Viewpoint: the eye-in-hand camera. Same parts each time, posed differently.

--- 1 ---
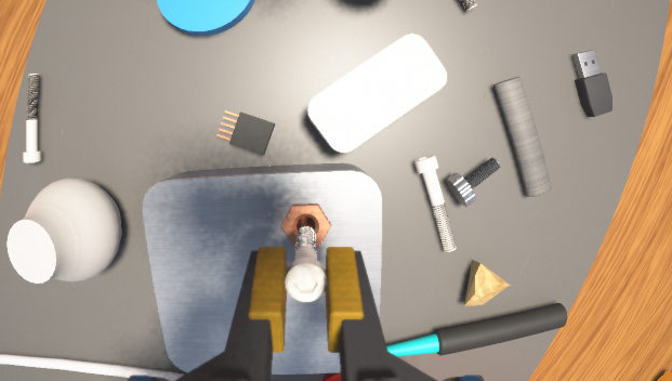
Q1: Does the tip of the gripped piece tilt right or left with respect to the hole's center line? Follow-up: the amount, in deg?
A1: 0 deg
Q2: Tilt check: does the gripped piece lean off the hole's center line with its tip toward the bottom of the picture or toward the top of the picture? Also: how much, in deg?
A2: 0 deg

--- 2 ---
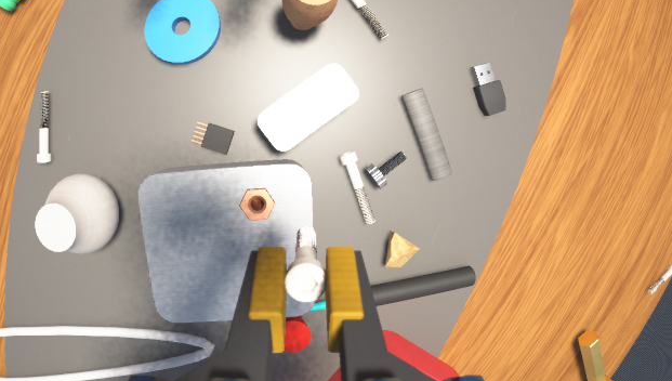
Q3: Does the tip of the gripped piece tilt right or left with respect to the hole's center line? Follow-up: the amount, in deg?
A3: right, 5 deg
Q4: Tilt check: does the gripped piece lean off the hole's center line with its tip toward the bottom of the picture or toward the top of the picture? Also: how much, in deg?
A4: 0 deg

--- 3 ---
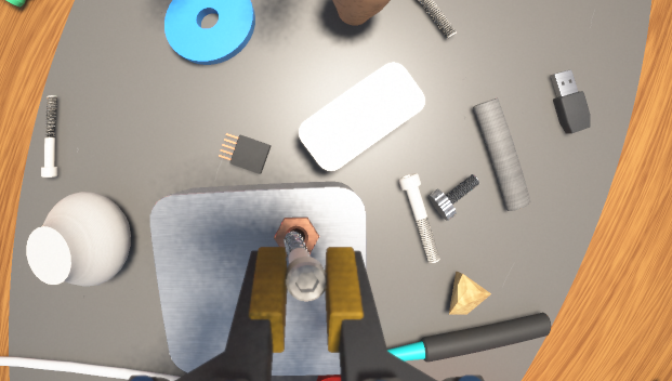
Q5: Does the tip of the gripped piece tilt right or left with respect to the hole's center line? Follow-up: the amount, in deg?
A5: left, 7 deg
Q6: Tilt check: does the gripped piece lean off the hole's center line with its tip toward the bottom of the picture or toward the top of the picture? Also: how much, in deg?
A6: up, 1 deg

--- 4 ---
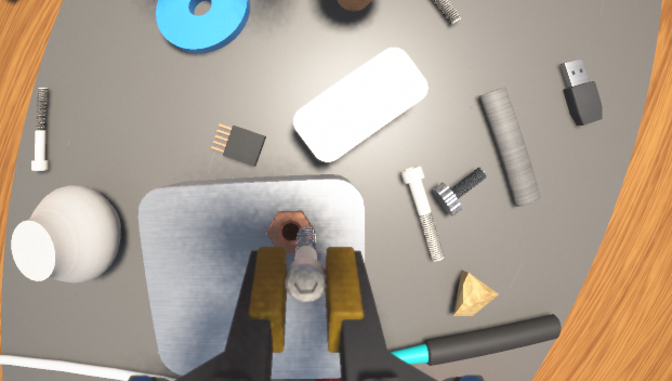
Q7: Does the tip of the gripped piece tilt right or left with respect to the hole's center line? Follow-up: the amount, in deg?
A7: left, 2 deg
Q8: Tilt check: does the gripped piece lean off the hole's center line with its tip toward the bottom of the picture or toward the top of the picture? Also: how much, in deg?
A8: up, 3 deg

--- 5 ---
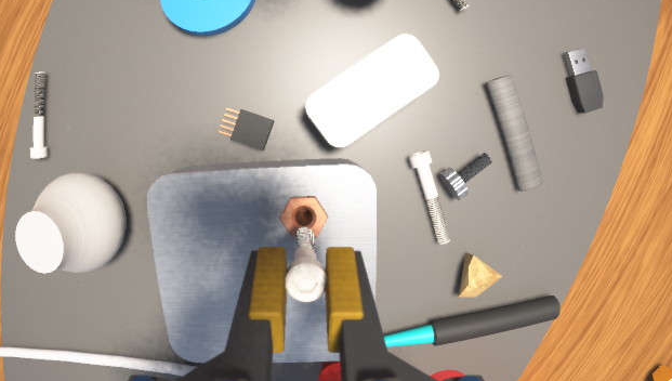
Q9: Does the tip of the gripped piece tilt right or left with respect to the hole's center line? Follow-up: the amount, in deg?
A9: left, 1 deg
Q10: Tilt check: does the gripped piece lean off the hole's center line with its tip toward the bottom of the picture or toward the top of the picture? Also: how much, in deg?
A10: down, 1 deg

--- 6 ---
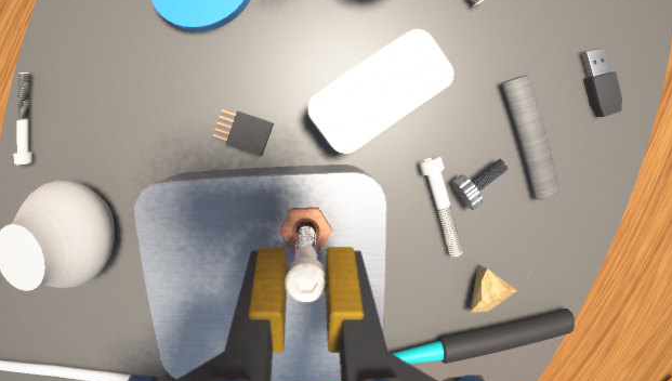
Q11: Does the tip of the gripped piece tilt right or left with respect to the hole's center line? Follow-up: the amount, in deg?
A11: 0 deg
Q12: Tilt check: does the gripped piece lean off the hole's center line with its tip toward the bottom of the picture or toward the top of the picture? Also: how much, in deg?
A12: 0 deg

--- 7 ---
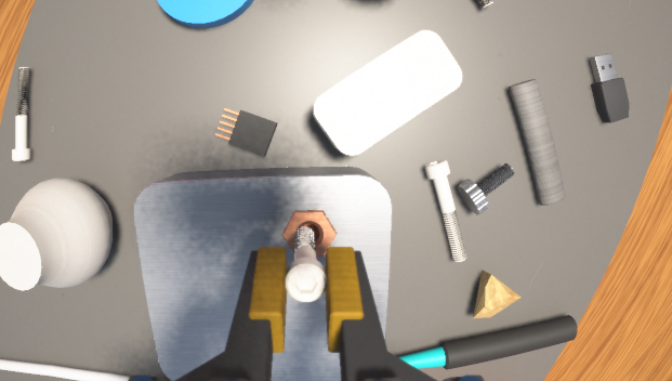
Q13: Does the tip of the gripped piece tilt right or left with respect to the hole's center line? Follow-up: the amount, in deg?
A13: left, 1 deg
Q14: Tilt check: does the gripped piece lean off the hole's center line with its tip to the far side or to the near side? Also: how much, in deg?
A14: 0 deg

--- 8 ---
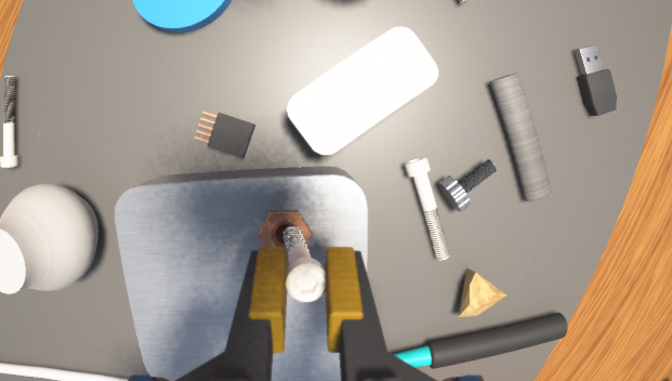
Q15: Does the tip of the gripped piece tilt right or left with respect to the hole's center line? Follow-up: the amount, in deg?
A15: left, 6 deg
